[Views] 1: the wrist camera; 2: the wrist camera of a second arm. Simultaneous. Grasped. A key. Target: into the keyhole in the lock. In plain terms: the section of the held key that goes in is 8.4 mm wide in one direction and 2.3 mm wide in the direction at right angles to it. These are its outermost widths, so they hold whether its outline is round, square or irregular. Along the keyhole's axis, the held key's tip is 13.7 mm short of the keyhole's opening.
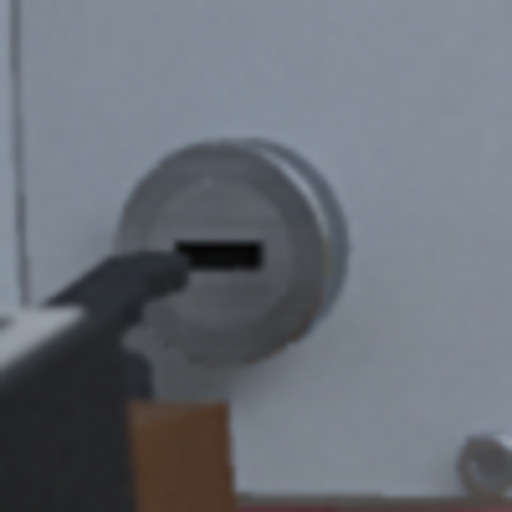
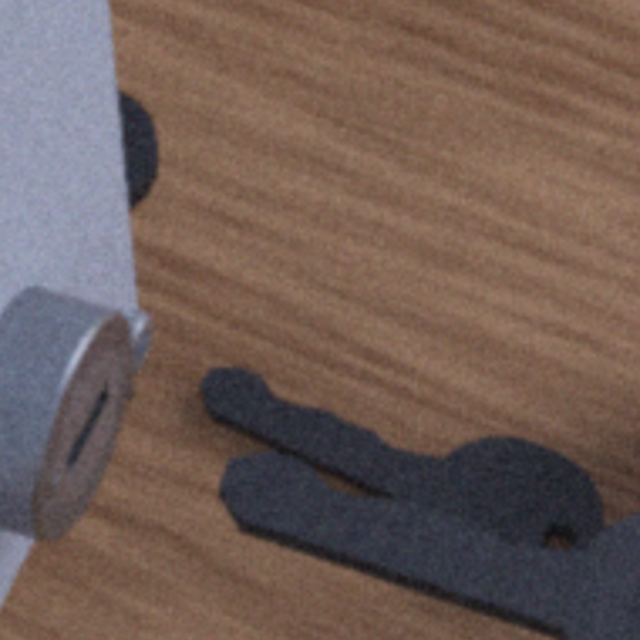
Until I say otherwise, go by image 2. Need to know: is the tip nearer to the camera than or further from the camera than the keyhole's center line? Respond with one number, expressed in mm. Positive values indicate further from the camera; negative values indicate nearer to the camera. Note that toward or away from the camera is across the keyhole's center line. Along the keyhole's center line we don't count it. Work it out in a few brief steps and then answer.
Image 2: tip at [223, 476], keyhole at [87, 427]
Image 1: tip at [162, 262], keyhole at [219, 254]
Let g be the gap along the axis, d the offset away from image 2's camera, and s the offset downward in image 2
s ≈ 0.6 mm
In image 2 it looks 12.7 mm out along the axis: 0.96 g + 0.29 d = 12.7
In image 1 it looks -1.0 mm across the axis (down is positive): 0.97 d + 0.23 s = -1.0
Solving: g = 13.6 mm, d = -1.2 mm
=> -1.2
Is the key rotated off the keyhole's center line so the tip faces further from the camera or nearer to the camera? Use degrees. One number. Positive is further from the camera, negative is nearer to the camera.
-7
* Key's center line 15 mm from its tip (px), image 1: [111, 303]
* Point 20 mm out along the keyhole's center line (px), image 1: [151, 279]
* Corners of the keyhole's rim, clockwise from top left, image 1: [174, 239], [264, 239], [265, 270], [176, 270]
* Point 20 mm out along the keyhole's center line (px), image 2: [295, 491]
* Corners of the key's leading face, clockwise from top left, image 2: [229, 458], [227, 471], [218, 494], [219, 480]
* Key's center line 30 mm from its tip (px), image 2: [548, 585]
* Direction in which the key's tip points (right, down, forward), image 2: [-0.95, -0.30, 0.12]
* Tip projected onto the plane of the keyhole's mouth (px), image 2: [82, 432]
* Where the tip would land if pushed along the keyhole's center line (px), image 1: [208, 247]
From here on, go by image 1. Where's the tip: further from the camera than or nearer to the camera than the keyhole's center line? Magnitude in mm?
Further, 0.8 mm
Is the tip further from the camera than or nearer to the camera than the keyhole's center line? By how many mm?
Further, 0.8 mm
